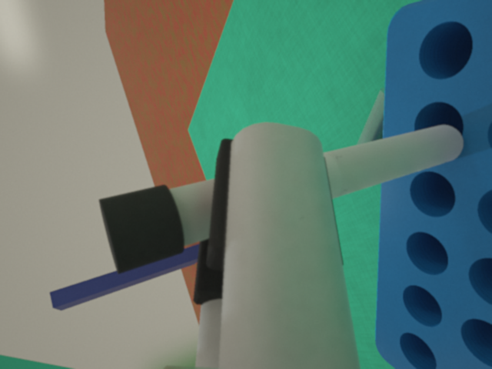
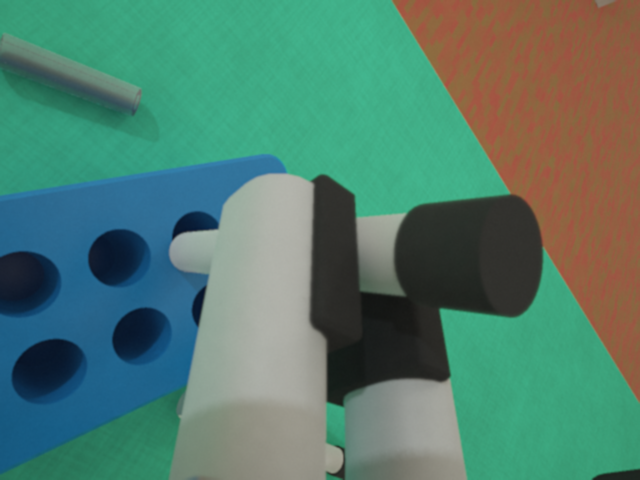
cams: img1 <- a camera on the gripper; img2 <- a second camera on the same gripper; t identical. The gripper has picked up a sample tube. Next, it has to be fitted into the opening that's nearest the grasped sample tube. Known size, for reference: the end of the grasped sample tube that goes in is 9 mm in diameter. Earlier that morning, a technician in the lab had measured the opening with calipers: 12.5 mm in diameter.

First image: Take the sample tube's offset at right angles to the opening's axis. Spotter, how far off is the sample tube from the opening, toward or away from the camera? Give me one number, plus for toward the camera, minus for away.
+1.3 mm
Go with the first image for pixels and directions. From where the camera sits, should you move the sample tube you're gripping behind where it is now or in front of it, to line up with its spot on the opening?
Behind
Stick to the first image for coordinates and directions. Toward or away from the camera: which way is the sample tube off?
Toward the camera
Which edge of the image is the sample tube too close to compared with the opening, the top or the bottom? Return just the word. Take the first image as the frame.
bottom
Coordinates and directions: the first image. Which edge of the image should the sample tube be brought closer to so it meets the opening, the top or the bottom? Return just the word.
top
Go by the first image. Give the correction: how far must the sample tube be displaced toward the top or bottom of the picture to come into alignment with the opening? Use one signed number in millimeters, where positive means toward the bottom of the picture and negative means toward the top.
-4.2 mm
